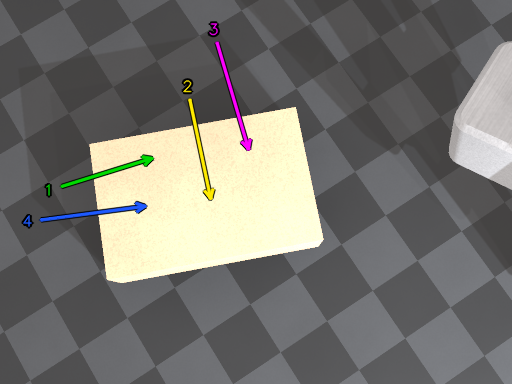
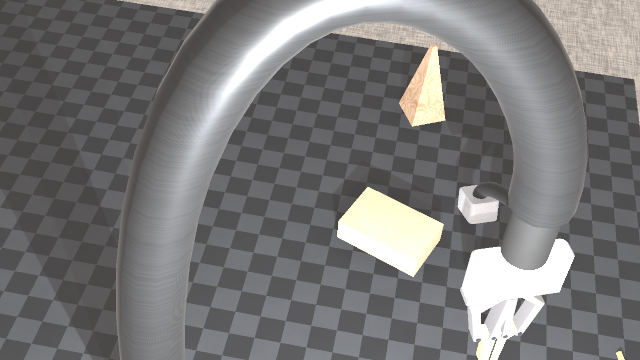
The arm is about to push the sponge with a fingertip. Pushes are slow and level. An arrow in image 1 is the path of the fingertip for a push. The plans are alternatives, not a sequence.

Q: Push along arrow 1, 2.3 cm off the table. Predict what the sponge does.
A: It slides, and turns clockwise by about 20° (seen from above).

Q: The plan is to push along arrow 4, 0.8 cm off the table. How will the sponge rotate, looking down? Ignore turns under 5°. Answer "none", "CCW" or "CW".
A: none

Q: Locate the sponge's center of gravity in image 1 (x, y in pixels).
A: [207, 196]
